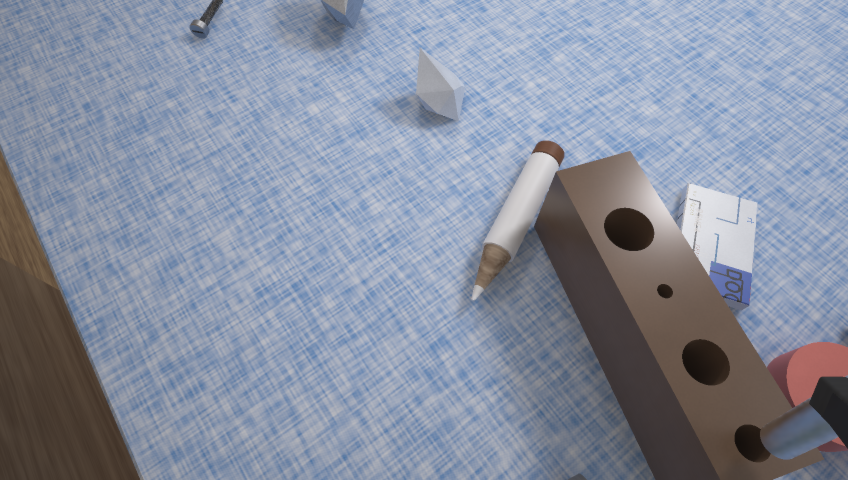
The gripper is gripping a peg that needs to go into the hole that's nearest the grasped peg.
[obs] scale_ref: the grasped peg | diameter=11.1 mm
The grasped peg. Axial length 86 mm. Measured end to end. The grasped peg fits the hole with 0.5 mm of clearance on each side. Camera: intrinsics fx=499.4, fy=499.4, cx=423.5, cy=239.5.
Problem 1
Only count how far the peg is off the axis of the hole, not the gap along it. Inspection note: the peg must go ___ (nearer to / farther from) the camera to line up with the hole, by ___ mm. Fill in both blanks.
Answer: Nearer to, 0.8 mm
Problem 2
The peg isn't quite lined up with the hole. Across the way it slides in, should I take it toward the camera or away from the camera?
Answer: toward
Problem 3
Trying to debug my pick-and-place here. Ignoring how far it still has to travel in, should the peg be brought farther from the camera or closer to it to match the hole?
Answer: Closer
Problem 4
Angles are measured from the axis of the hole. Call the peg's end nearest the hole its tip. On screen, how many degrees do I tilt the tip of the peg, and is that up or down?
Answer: 11°, up
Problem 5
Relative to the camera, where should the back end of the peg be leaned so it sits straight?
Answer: Toward the camera
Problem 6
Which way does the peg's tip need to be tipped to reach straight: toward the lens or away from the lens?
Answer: Away from the lens, by 2°.
